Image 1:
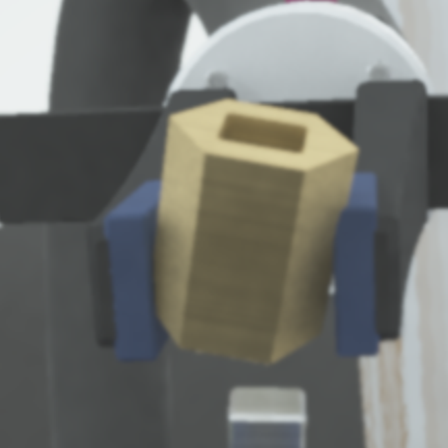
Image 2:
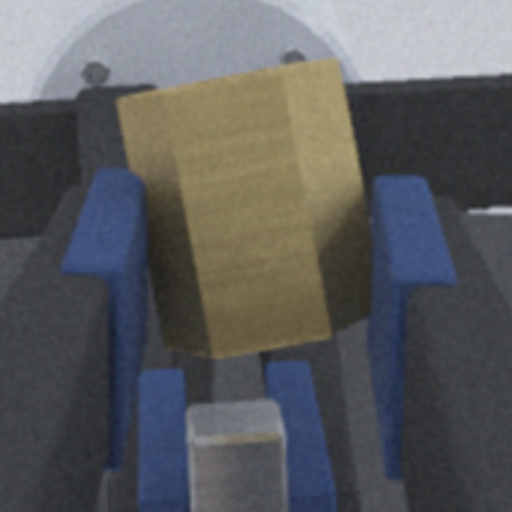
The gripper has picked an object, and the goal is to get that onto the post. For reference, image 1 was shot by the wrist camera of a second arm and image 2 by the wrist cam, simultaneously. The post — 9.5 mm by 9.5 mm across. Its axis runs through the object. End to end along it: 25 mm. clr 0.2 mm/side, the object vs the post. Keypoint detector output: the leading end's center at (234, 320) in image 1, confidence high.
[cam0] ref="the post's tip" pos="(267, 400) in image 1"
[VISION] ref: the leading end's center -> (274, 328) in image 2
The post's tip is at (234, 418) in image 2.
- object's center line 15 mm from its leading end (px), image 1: (251, 211)
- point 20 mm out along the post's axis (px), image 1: (270, 248)
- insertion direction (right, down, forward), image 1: [-0.01, 0.94, 0.35]
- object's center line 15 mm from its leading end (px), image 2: (245, 177)
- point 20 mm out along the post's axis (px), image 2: (224, 223)
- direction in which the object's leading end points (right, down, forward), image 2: [0.19, 0.98, -0.02]
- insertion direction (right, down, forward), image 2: [0.05, 0.99, 0.13]
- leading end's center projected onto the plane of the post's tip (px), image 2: (279, 424)
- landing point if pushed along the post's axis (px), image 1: (233, 392)

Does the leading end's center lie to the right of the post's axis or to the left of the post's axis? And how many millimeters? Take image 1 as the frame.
4 mm left

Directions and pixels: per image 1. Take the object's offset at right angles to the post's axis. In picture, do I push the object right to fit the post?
Yes

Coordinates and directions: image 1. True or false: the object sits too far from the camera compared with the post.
True

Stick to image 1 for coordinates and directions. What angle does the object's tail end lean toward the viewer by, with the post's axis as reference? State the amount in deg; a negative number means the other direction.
9

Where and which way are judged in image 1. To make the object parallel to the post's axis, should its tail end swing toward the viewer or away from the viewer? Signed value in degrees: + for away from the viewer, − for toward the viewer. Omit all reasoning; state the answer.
9

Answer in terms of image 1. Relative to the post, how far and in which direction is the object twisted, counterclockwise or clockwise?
It's twisted 4° clockwise.

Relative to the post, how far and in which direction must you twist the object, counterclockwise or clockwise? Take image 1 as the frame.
Twist it 4° counterclockwise.

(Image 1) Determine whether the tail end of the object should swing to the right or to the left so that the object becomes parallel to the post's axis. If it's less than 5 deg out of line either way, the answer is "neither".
left

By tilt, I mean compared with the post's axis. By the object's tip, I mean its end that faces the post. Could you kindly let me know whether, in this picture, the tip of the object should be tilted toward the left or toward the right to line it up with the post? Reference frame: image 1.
The tip should be tilted toward the right.

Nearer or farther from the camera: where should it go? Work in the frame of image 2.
farther

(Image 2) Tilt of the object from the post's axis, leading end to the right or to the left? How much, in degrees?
8 deg right

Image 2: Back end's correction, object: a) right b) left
a
